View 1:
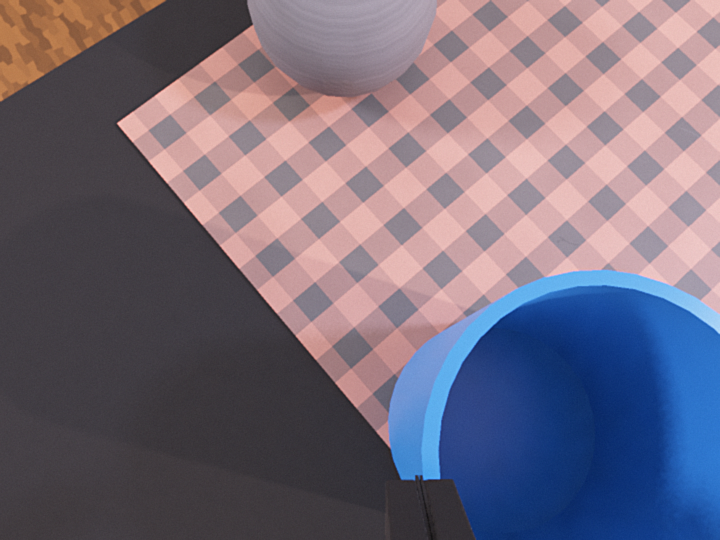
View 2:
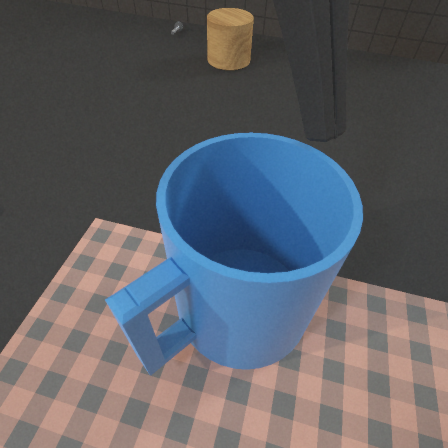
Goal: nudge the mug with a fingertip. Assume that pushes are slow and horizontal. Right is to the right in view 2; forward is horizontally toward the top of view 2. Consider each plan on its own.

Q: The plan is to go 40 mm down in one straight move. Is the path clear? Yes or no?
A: No

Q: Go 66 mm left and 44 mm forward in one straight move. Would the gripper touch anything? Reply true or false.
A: false

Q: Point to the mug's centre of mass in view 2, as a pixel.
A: (239, 272)

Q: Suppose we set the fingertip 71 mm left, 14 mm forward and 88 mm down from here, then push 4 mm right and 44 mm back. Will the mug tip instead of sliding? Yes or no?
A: No

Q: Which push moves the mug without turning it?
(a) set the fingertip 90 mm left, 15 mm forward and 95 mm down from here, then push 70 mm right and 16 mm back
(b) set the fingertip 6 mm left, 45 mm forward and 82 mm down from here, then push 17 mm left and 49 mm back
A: (b)
